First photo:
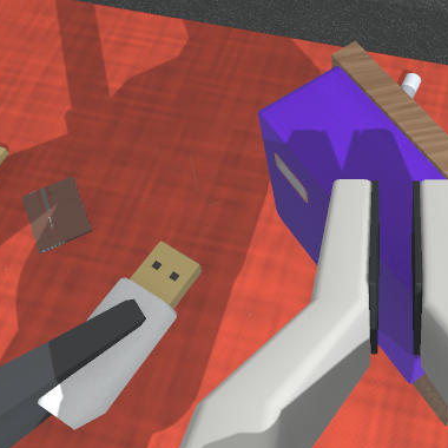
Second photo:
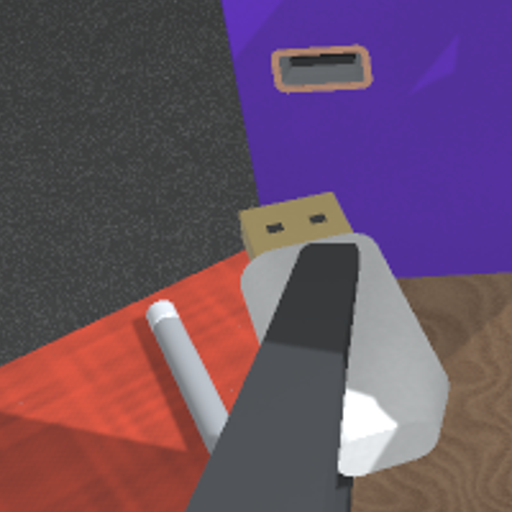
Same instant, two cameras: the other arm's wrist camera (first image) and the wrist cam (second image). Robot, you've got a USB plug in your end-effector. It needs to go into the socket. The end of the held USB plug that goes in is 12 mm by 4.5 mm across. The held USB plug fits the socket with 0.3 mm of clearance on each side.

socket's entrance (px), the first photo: [291, 177]
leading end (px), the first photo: [181, 255]
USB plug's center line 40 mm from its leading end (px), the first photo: [67, 401]
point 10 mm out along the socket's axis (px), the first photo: [258, 198]
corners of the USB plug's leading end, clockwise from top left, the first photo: [160, 239], [200, 264], [202, 271], [163, 247]
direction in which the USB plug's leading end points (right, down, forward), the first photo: [0.51, -0.71, 0.49]
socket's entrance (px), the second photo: [321, 69]
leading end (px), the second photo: [287, 215]
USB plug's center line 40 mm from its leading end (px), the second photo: [377, 423]
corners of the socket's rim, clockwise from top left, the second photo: [278, 56], [361, 51], [365, 81], [283, 86]
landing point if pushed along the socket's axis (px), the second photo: [325, 92]
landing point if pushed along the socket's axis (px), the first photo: [292, 185]
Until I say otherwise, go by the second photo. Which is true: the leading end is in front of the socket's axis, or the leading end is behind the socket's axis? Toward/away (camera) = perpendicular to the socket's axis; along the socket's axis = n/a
behind
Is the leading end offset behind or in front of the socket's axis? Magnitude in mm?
behind, 3.8 mm
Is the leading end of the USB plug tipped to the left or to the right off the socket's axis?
left
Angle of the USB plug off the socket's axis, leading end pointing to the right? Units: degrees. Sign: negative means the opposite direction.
-21
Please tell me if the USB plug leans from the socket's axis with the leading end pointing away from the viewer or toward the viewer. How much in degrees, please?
away, 9°
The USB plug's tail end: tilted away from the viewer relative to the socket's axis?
no
